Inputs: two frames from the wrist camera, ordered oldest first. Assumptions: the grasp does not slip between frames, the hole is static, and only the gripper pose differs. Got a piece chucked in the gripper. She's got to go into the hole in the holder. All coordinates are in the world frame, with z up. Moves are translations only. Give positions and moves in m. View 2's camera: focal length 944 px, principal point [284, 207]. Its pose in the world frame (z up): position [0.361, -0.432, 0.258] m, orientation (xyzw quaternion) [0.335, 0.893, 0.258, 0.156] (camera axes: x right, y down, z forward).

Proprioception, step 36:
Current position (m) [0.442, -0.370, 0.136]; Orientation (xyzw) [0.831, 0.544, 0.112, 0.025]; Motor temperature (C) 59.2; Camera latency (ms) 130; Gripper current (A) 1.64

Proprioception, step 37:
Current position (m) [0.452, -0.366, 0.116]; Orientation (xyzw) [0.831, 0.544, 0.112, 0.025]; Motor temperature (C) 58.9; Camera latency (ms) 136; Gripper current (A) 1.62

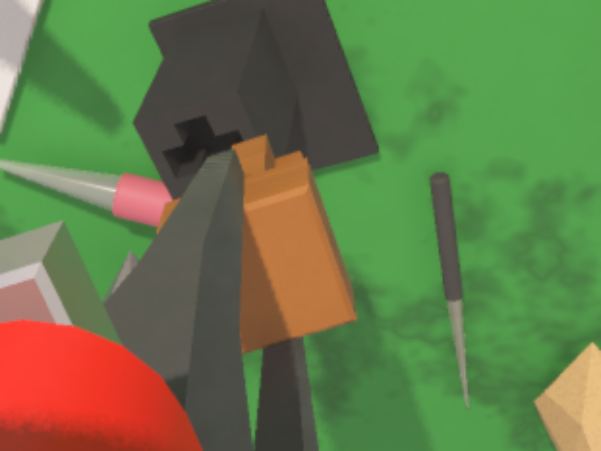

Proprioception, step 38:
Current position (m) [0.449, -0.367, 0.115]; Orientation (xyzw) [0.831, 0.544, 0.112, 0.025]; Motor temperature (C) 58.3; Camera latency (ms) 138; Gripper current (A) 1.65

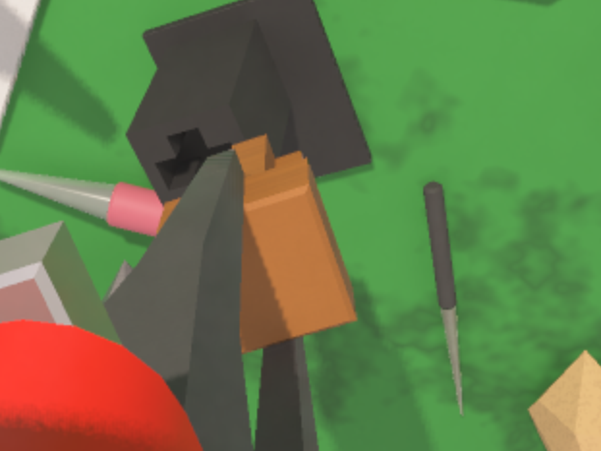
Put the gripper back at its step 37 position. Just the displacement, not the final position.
[0.003, 0.001, 0.001]
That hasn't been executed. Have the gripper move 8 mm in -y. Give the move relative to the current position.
[0.000, -0.008, 0.000]
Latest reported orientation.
[0.831, 0.544, 0.112, 0.025]
